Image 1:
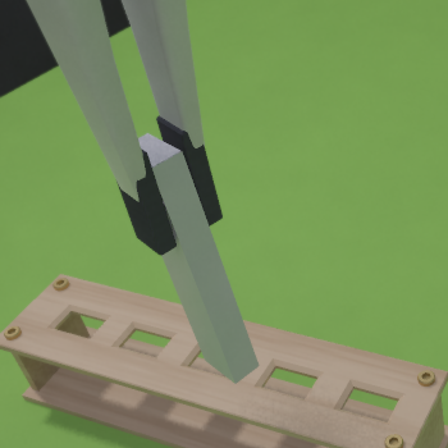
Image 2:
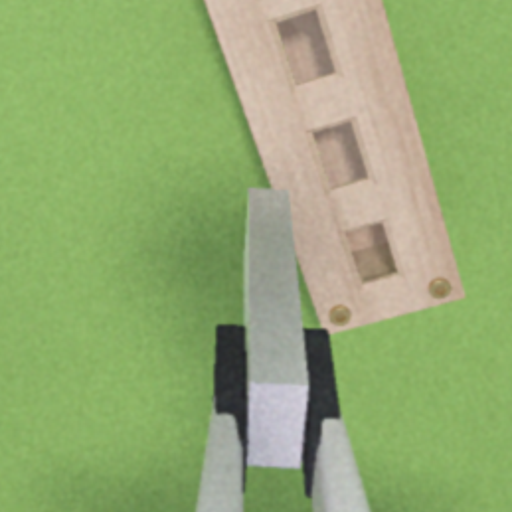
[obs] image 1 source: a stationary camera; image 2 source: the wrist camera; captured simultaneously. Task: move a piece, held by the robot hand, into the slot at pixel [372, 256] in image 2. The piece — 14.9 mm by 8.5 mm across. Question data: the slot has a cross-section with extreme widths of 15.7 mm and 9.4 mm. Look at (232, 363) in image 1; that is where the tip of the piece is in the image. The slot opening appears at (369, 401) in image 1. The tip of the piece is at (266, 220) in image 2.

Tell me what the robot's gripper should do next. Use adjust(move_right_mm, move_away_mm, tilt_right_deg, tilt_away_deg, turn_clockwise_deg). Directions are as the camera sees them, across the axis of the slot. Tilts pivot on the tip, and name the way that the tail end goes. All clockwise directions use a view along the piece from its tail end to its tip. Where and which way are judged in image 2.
adjust(22.6, 28.4, 0, 4, -22)
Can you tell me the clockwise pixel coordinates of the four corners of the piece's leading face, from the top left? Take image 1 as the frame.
(205, 361), (228, 343), (259, 366), (235, 384)
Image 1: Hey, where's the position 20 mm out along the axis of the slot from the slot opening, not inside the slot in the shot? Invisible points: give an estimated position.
(361, 357)
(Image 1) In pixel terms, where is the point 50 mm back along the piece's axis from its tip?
(178, 224)
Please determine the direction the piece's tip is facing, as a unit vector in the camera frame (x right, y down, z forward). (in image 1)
[0.14, 0.78, 0.62]
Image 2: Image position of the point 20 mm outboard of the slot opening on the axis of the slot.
(383, 301)
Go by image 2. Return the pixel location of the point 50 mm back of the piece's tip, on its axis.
(272, 346)
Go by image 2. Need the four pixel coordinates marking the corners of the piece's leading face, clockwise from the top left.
(248, 187), (288, 189), (283, 252), (244, 250)
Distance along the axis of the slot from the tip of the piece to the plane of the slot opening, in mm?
26 mm
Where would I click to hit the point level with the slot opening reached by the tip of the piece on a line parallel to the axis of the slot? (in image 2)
(263, 168)
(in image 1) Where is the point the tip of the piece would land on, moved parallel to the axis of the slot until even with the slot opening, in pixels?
(251, 420)
